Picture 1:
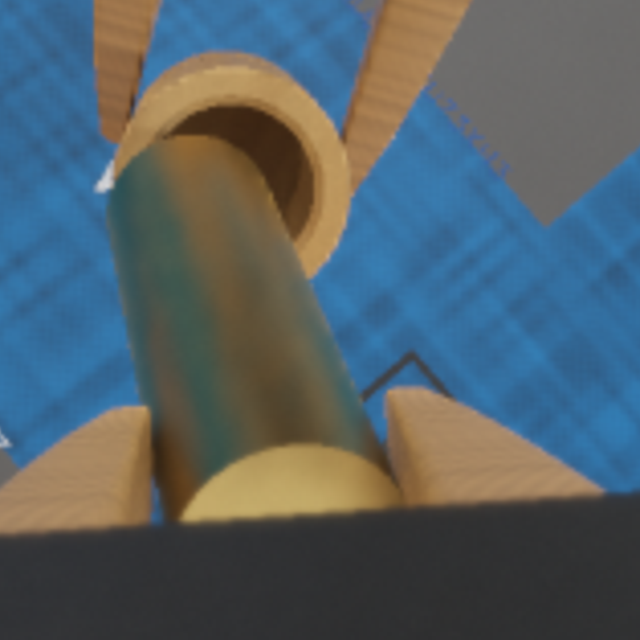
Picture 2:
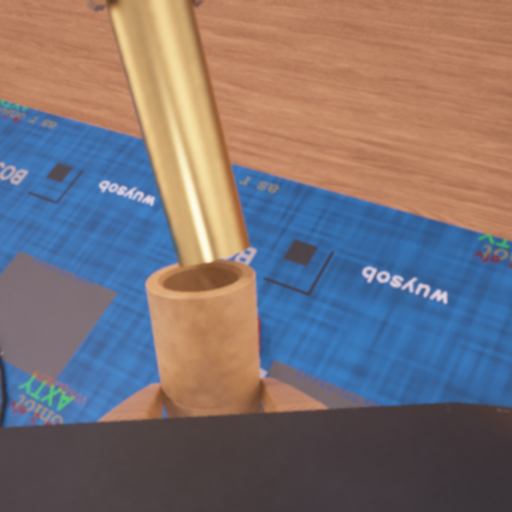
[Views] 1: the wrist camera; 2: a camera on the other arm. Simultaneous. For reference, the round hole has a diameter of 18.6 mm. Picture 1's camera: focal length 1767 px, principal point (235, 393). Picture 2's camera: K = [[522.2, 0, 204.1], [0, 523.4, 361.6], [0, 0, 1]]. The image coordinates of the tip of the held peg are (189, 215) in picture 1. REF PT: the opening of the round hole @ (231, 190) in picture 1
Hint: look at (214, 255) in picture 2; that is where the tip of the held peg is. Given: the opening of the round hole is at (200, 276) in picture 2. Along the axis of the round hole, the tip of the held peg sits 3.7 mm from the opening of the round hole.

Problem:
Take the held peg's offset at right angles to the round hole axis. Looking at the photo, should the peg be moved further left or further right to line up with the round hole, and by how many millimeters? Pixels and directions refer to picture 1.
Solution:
Further right, 4.6 mm
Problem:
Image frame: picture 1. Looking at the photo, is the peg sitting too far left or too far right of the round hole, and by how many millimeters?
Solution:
Too far left, 4.6 mm
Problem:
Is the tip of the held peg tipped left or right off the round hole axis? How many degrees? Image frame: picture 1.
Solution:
left, 6.5°
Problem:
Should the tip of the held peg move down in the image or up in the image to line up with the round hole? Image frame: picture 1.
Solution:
up
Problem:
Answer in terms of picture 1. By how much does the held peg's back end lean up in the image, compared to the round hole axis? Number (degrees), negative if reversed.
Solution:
-13.1
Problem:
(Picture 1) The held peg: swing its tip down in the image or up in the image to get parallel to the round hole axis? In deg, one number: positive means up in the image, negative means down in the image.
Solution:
-13.1
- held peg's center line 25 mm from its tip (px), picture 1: (217, 307)
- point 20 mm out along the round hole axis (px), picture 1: (234, 214)
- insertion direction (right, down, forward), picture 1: [-0.02, -0.23, 0.97]
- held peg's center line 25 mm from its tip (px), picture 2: (186, 149)
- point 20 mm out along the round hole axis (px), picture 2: (191, 191)
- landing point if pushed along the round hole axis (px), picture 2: (215, 270)
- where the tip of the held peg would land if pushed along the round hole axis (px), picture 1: (189, 210)
